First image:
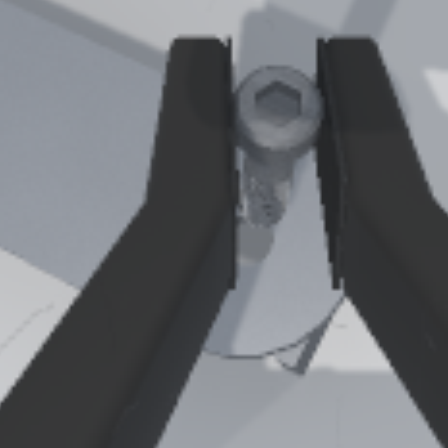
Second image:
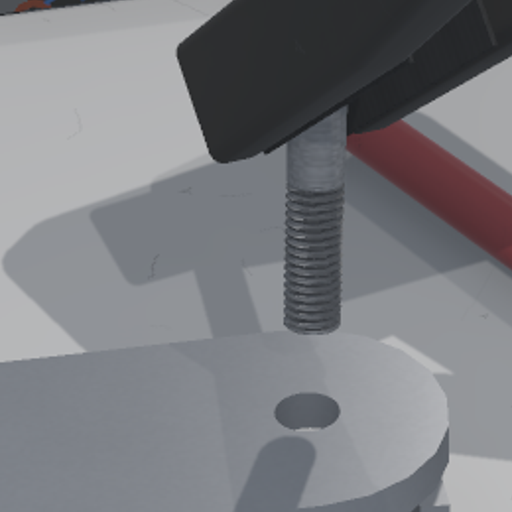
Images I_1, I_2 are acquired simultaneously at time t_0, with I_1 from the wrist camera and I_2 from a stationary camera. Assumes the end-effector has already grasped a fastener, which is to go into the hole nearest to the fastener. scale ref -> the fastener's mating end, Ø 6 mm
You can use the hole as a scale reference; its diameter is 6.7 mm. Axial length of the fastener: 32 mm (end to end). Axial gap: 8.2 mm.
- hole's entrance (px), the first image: (247, 239)
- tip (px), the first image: (262, 205)
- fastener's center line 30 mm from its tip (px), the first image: (277, 110)
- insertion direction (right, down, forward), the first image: [0.16, 0.33, 0.93]
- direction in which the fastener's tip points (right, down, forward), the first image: [0.00, 0.44, 0.90]
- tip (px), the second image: (311, 324)
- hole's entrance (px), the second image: (307, 411)
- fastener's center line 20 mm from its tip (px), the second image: (316, 137)
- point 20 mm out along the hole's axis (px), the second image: (299, 245)
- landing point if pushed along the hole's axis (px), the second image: (314, 390)
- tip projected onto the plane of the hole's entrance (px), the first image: (269, 219)

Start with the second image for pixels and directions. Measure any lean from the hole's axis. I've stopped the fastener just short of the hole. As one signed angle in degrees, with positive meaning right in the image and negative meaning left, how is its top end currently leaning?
4°

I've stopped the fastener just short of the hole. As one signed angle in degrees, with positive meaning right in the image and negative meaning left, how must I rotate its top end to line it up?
-4°

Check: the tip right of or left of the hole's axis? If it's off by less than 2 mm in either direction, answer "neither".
neither

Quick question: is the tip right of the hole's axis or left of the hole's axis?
right

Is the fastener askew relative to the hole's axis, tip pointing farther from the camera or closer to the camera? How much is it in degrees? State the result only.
closer, 11°

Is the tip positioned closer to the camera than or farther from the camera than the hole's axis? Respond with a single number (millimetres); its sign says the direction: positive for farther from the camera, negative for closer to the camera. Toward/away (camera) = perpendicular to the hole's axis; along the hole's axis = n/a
3.7

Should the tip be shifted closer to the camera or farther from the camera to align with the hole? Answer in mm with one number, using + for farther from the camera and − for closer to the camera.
-3.7

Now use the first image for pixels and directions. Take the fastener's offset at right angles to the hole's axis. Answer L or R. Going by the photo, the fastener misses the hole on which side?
R

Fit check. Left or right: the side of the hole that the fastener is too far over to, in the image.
Right
